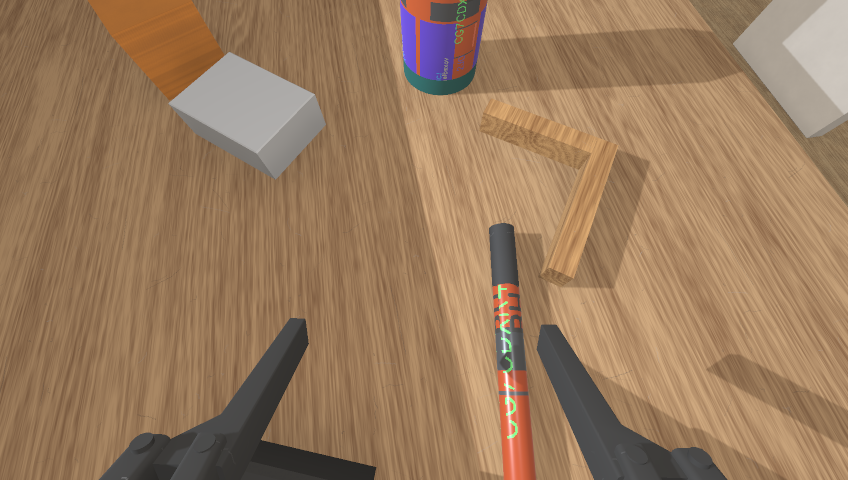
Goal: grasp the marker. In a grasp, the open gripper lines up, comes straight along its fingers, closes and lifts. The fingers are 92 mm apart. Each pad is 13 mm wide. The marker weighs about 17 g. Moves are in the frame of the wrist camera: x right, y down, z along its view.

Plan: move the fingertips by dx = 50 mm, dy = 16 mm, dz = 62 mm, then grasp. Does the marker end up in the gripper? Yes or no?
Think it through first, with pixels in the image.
Open fingertips: (430, 330) and (588, 334)
Their height above the table: 10 mm
Way in: clear.
The fingers overlap it by 15 mm from their tips.
Width at the pads: 15 mm
Once gripped, the pads press on it head-on.
Weight: about 17 g
Center of mass: (509, 336)
The pads can hold that.
Answer: Yes

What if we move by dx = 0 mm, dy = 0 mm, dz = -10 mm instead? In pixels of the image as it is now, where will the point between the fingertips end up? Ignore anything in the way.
(422, 342)

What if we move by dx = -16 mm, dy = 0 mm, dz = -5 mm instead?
(380, 338)

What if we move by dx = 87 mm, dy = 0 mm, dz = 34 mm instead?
(596, 315)

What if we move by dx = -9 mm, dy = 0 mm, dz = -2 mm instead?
(400, 335)

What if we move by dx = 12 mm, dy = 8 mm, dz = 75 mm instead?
(442, 313)

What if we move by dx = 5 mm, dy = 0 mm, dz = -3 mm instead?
(435, 336)

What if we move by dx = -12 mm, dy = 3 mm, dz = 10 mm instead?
(395, 335)
